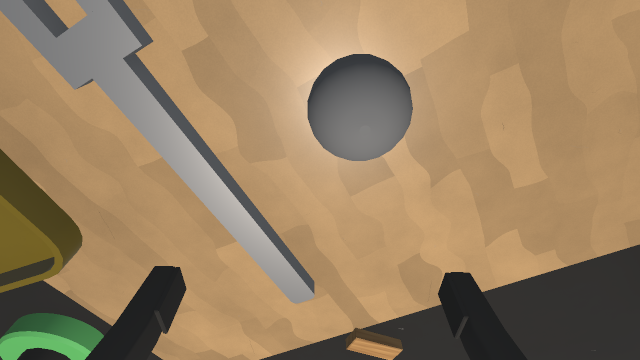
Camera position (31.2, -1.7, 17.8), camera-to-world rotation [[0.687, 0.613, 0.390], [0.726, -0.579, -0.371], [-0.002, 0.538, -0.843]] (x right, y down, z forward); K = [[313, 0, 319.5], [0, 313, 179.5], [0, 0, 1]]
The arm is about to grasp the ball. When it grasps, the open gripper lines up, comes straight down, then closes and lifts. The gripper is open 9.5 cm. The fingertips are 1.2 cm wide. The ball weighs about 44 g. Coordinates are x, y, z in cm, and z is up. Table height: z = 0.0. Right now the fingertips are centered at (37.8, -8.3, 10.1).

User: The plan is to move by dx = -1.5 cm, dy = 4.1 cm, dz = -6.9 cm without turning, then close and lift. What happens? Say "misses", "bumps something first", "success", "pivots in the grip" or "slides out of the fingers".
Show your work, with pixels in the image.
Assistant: Open fingertips: (257, 110) and (451, 116)
Their height above the table: 3.2 cm
Way in: clear.
The fingers overlap it by 2.0 cm from their tips.
Width at the pads: 4.9 cm
Once gripped, the pads press on it about 10° from head-on.
Weight: about 44 g
Center of mass: (358, 109), 0.1 cm horizontally from the middle of where it's gripped
The pads can hold that.
Answer: success
